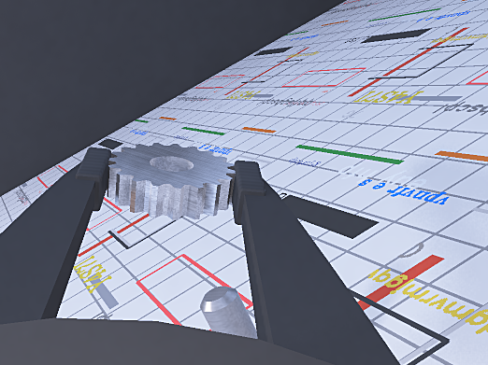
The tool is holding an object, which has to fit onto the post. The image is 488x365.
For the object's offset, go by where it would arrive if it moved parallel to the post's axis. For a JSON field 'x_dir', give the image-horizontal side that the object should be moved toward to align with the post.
left
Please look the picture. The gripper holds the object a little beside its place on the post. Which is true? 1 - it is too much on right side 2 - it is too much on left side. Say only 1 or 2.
1
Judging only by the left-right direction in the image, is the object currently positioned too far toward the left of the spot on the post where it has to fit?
No
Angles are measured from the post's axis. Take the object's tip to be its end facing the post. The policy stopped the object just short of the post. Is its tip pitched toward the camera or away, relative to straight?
Its tip is pitched away from the camera.
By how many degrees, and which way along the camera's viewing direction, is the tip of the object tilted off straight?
10° away from the camera
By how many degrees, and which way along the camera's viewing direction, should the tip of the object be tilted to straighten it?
10° toward the camera
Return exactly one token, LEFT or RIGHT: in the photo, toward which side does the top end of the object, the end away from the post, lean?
RIGHT
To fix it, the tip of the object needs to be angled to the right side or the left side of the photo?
It needs to be angled to the right side.
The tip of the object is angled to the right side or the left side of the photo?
It is angled to the left side.
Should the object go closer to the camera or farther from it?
Closer
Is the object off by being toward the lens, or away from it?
Away from the lens, 4.8 mm.
